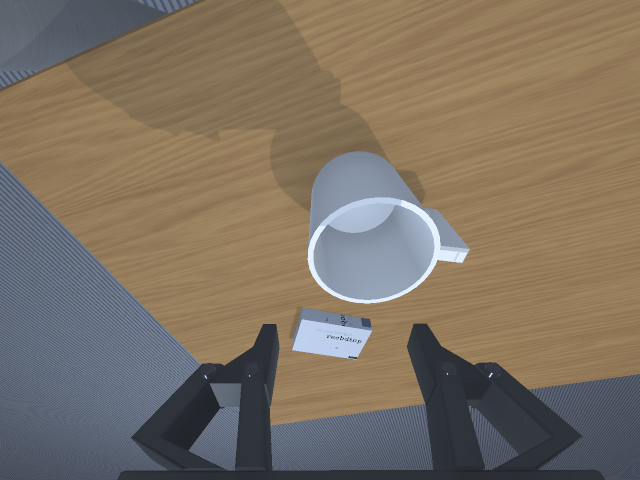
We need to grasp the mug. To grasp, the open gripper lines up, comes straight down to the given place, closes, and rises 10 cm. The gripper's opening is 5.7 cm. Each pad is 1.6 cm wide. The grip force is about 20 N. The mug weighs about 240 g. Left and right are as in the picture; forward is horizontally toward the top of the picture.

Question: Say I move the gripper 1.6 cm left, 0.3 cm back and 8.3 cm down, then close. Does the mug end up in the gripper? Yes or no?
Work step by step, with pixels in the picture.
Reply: Open fingertips: (271, 237) and (352, 237)
Their height above the table: 6.9 cm
Way in: clear.
The fingers overlap it by 2.4 cm from their tips.
Width at the pads: 0.4 cm
Once gripped, the pads press on it about 10° from head-on.
Weight: about 240 g
Center of mass: (368, 217), 4.5 cm horizontally from the middle of where it's gripped
The pads can hold that.
Answer: Yes
